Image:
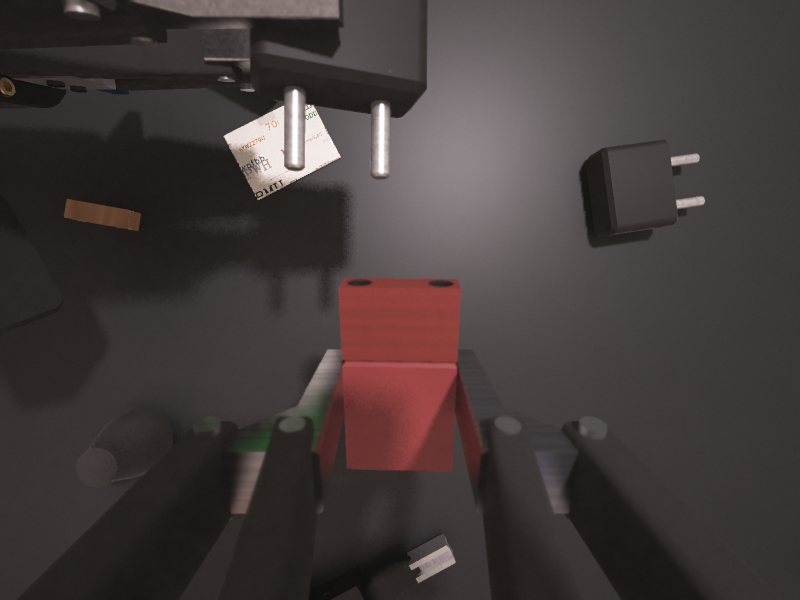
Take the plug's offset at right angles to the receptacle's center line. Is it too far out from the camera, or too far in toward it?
Too far out from the camera, 3 mm.
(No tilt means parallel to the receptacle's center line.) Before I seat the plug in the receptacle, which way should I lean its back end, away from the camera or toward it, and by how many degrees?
Toward the camera, by 17.0 degrees.
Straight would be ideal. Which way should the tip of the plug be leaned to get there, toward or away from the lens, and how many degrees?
Away from the lens, 17.0°
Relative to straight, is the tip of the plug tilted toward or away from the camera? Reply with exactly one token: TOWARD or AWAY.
TOWARD
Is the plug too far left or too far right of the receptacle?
left
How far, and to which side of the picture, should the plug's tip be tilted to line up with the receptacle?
1.6° to the right
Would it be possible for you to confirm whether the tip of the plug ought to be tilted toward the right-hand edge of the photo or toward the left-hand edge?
It ought to be tilted toward the right-hand edge.
